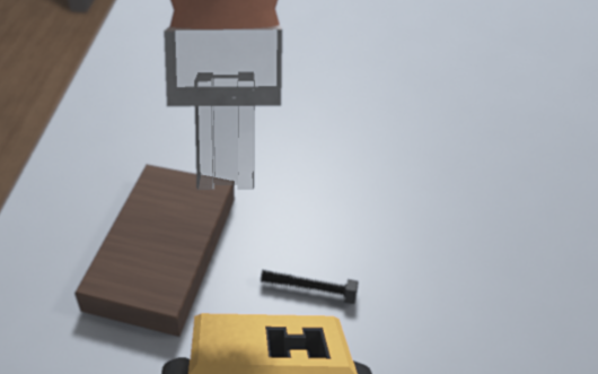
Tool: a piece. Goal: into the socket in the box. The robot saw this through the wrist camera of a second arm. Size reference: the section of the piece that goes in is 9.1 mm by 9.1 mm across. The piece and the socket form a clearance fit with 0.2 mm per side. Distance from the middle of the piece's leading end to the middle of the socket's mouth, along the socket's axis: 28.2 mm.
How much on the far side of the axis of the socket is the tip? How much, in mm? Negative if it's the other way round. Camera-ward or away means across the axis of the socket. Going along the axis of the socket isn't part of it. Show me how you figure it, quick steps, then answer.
Tip at (226, 181), socket at (296, 341)
Gap along the axis ≈ 28.2 mm
Pushed straight in, it lands at (223, 334)
Its miss has a component of 3.7 px to the far side
Scale that way ≈ 2.97 px/mm
Offset = 3.7 / 2.97 = 1.2 mm
Answer: +1.2

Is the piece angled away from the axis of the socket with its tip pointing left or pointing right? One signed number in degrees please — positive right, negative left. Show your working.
Tip at (226, 181)
20 mm back along its center line: (224, 58)
If it were straight, that would be at (228, 58)
The difference has a component of 3.1 px left
At about 6.44 px/mm, that's 3.1 / 6.44 = 0.5 mm
Its rear end leans asin(0.5 / 20) = 1° that way, so its tip points right
Answer: +1

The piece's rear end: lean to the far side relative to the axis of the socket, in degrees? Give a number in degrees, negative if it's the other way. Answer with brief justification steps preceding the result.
Tip at (226, 181)
20 mm back along its center line: (224, 58)
If it were straight, that would be at (228, 58)
The difference has a component of 0.4 px to the near side
At about 0.86 px/mm, that's 0.4 / 0.86 = 0.5 mm
Its rear end leans asin(0.5 / 20) = 1° that way, so its tip points to the far side
Answer: -1

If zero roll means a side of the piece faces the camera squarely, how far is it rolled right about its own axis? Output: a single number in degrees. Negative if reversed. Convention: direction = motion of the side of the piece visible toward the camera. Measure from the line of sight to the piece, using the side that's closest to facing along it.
-2

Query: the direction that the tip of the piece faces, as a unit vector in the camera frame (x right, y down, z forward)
[0.01, 0.95, 0.31]

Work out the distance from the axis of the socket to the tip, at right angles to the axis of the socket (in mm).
12.9 mm
